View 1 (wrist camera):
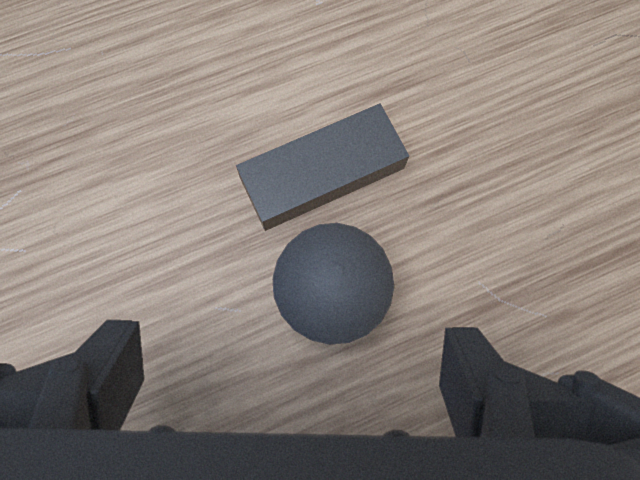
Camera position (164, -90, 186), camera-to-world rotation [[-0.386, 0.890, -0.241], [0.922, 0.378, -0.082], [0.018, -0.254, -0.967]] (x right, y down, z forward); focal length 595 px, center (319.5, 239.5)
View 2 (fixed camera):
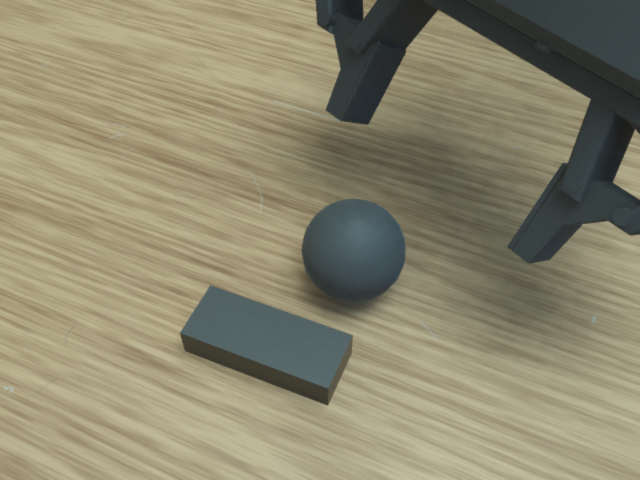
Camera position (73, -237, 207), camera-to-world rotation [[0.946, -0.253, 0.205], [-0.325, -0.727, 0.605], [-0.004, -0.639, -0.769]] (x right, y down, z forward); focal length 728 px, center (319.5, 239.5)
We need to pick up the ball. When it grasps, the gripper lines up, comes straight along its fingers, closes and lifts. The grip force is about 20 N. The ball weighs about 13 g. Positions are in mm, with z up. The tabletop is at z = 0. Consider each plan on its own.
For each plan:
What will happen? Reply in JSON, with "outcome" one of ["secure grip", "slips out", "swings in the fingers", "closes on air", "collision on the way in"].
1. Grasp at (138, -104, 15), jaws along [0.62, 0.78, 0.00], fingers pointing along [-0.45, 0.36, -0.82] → {"outcome": "secure grip"}
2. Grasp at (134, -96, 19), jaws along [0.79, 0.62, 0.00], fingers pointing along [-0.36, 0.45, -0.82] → {"outcome": "secure grip"}
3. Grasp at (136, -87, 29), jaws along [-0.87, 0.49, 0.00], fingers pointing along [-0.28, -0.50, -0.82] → {"outcome": "slips out"}
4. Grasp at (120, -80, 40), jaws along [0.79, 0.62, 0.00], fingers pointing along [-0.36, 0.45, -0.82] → {"outcome": "closes on air"}
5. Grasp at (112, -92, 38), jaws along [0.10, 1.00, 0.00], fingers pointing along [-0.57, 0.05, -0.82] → {"outcome": "closes on air"}
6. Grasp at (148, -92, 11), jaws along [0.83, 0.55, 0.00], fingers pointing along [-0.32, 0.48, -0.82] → {"outcome": "collision on the way in"}
